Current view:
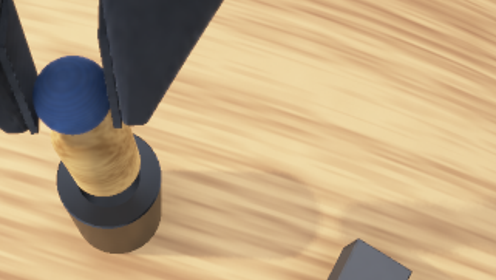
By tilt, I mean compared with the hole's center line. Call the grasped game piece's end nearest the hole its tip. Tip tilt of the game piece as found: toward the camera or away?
As found, the tip is tilted 4° toward the camera.
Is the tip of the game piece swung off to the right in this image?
Yes.
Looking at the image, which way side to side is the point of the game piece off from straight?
Right
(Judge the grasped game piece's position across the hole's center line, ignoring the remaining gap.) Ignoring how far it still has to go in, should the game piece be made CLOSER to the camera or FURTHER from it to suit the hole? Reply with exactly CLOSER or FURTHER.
FURTHER
